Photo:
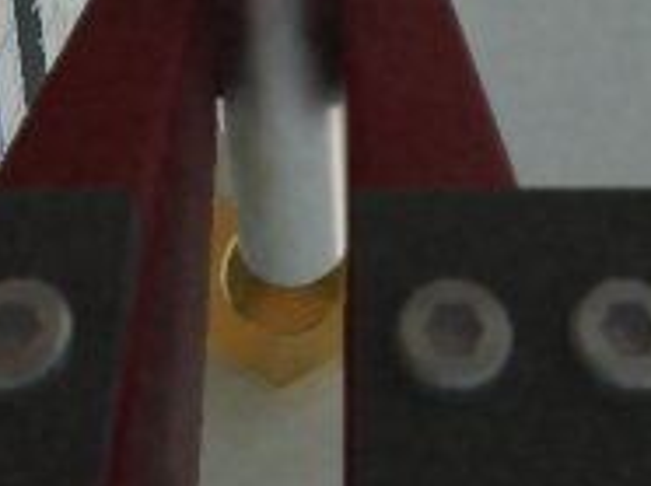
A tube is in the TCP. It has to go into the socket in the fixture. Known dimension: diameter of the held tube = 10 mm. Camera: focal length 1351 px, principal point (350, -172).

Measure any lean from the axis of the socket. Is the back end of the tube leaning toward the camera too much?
No
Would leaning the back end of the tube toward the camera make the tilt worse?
No
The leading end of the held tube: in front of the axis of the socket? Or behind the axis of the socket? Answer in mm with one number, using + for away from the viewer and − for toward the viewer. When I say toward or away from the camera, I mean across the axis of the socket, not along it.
-5.3
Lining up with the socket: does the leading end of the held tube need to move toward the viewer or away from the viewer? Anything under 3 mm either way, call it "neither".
Away
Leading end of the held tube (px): (292, 235)
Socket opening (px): (283, 271)
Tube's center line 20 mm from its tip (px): (284, 110)
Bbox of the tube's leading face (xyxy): [237, 187, 346, 285]
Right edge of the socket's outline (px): (341, 262)
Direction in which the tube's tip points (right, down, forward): [0.00, 0.72, 0.69]
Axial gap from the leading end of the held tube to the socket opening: 29.6 mm
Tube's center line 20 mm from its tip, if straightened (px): (282, 157)
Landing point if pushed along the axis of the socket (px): (301, 318)
